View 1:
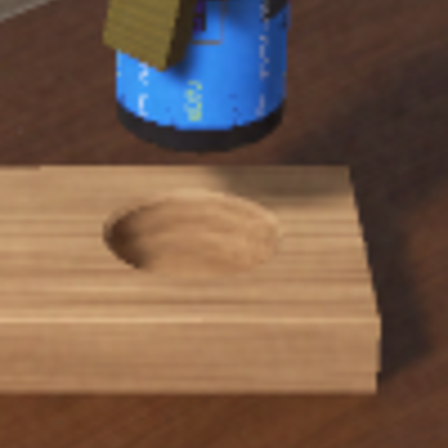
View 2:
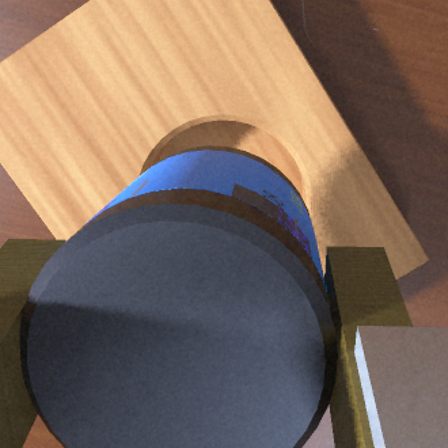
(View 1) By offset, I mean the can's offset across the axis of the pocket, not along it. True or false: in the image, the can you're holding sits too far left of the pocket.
False

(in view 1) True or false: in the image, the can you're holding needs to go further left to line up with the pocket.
True

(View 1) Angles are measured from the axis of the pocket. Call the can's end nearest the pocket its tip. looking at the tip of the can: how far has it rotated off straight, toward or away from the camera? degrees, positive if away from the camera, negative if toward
+2°

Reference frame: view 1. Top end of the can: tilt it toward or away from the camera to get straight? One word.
away

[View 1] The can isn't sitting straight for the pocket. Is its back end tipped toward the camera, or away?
Toward
